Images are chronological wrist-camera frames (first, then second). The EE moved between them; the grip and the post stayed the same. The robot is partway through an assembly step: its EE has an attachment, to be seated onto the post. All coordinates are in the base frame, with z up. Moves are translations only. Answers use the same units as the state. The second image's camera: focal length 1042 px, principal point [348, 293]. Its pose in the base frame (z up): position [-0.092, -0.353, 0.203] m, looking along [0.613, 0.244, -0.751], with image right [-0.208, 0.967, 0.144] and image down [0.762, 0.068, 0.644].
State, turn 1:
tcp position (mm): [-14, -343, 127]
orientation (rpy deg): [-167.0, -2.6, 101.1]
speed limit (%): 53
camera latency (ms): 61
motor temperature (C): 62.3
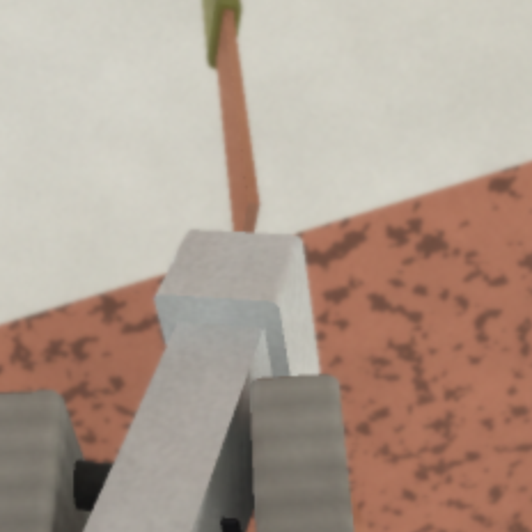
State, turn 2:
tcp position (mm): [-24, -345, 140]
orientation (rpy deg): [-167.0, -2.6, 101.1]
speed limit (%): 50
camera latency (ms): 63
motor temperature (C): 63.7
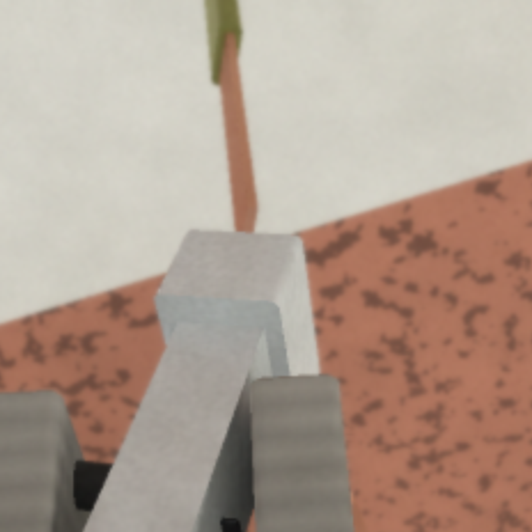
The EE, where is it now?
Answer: [-24, -345, 140]

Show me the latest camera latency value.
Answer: 63 ms

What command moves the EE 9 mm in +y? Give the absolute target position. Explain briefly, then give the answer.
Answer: Now at [-24, -345, 140]
Move by [0, 9, 0]
x: -24 + 0 = -24
y: -345 + 9 = -336
z: 140 + 0 = 140
Answer: [-24, -336, 140]
